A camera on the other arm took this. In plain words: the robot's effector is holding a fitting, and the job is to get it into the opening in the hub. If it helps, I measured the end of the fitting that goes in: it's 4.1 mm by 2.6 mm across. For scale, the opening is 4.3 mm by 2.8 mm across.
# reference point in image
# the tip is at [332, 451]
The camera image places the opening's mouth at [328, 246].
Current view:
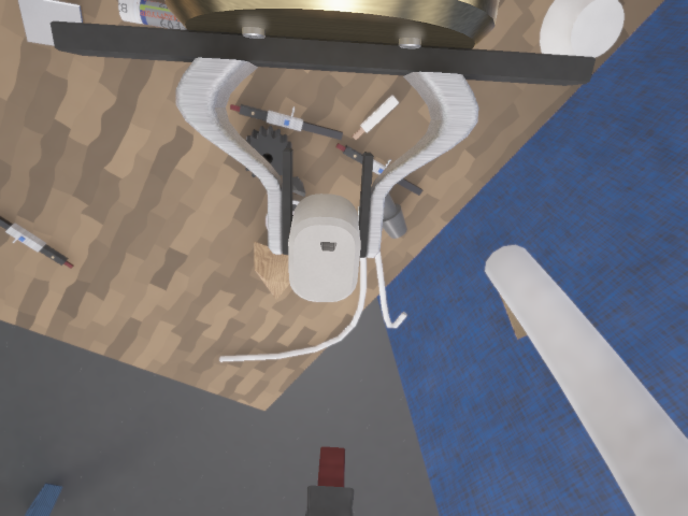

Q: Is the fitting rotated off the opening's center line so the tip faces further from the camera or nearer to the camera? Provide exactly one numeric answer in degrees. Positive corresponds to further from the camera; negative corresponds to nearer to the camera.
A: 3
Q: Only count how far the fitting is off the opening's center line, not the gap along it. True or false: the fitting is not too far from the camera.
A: False
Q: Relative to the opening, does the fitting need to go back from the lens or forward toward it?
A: Forward toward the lens, 9 mm.
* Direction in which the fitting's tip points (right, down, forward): [0.03, -0.50, 0.86]
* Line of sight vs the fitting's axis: 57°
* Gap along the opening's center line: 50 mm
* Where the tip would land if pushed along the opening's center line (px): [333, 276]
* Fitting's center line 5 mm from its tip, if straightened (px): [332, 482]
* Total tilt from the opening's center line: 4°
